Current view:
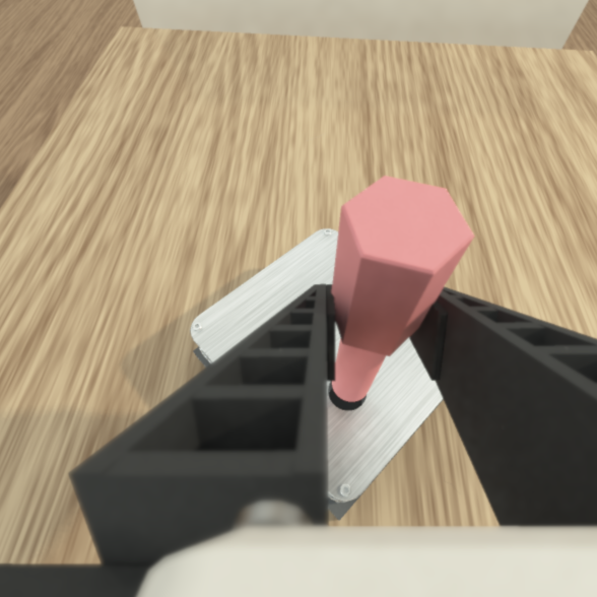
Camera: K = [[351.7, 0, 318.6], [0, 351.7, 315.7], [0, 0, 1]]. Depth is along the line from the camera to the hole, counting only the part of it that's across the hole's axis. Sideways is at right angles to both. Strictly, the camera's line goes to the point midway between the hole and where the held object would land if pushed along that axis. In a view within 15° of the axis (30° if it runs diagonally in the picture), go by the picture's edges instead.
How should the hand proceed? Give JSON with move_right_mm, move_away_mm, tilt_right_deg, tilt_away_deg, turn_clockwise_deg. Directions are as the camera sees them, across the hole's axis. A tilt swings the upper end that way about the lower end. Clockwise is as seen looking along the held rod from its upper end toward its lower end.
{"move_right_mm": -0.2, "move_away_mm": -0.4, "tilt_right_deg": 0, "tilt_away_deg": 0, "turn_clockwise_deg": 0}
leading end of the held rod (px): (350, 383)
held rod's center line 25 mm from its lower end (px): (358, 360)
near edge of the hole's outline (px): (341, 409)
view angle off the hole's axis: 18°
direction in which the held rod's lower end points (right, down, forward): [-0.03, 0.49, 0.87]
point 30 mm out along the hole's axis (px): (355, 366)
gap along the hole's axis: 10.6 mm
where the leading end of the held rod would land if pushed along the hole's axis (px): (348, 390)
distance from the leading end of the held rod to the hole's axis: 0.4 mm
